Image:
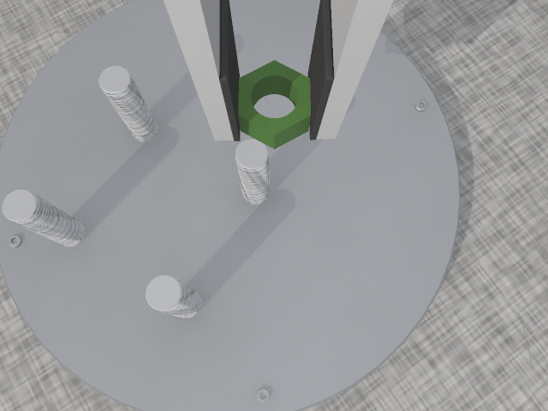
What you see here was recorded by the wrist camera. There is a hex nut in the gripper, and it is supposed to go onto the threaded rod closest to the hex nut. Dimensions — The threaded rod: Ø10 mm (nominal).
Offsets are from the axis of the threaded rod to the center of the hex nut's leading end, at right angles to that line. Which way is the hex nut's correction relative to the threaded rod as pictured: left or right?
Left
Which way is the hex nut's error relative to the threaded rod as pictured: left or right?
Right
